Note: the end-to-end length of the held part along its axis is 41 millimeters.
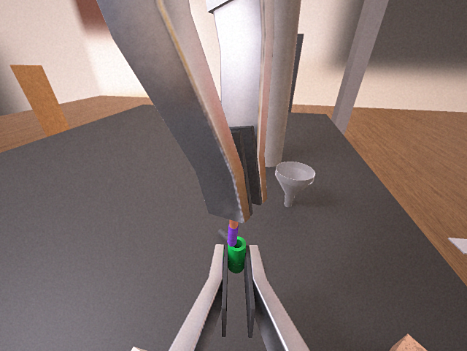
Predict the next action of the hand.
Tilt the held part's rear end 2.8° left and 4.0° towards the camera, pivoting on its tip. Move the held part 3.4 mm right and 1.5 mm away from the camera. Then guide it straight in.

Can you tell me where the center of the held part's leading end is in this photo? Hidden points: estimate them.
(231, 244)

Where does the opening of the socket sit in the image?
(237, 243)

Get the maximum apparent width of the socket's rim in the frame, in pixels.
10 px

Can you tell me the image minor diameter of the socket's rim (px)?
8 px

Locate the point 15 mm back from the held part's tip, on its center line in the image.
(233, 227)

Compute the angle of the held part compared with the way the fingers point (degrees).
14.0°

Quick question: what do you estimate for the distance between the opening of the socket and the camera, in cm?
13.1 cm

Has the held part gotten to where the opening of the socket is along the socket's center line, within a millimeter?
yes

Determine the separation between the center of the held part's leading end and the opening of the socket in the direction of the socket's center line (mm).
0.2 mm

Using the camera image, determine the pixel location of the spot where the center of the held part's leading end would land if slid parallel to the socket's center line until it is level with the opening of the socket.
(231, 245)
